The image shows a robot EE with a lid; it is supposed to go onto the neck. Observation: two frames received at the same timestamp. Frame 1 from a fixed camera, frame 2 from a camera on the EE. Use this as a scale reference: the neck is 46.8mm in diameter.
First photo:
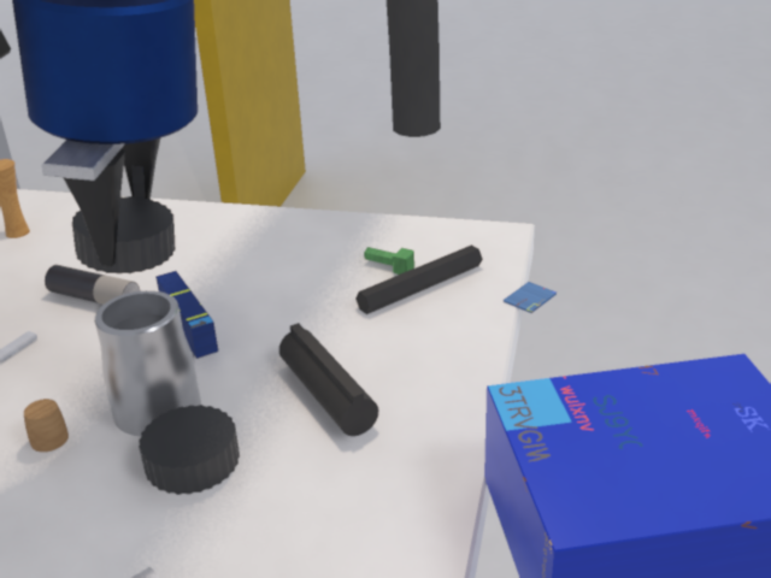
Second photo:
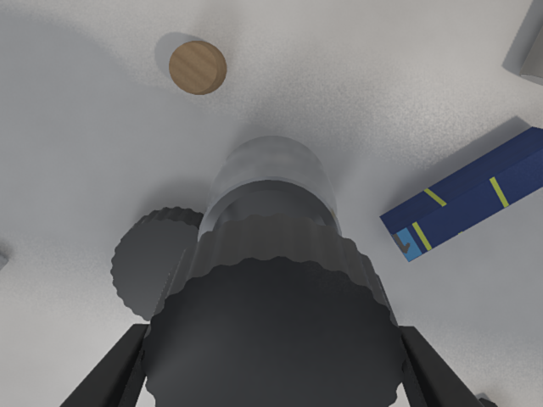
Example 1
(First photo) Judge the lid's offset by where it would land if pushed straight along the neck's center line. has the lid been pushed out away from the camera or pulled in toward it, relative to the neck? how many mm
pushed out away from the camera, 0.9 mm
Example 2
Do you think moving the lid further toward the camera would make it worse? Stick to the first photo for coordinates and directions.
No
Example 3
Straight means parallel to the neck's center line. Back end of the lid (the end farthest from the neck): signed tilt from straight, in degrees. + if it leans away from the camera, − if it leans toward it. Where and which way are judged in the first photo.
-2°
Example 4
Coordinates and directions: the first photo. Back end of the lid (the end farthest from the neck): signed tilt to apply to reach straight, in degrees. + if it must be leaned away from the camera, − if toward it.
2°
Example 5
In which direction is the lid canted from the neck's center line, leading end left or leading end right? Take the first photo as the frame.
Left
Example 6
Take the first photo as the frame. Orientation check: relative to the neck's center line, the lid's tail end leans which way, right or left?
Right
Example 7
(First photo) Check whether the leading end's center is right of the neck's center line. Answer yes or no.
Yes
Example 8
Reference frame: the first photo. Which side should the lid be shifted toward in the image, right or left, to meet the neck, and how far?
Left, 1.7 mm
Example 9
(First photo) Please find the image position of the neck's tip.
[136, 311]
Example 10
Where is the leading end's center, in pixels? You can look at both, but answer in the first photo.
[126, 249]
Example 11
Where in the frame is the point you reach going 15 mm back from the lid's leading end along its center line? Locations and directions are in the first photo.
[124, 224]
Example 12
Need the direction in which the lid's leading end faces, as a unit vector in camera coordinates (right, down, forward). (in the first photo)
[-0.07, 0.85, 0.52]
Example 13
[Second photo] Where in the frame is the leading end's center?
[273, 314]
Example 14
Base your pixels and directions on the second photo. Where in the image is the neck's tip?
[269, 248]
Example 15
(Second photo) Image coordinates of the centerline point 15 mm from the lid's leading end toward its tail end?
[273, 357]
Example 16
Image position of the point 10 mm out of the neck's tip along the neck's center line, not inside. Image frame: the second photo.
[269, 260]
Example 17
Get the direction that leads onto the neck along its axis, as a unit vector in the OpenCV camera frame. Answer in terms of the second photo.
[0.01, -0.28, 0.96]
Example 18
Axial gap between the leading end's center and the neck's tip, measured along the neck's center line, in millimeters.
39.2 mm
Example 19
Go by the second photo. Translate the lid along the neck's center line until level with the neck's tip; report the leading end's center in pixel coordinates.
[274, 251]
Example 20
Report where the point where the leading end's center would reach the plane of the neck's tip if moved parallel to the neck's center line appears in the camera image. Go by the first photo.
[139, 309]
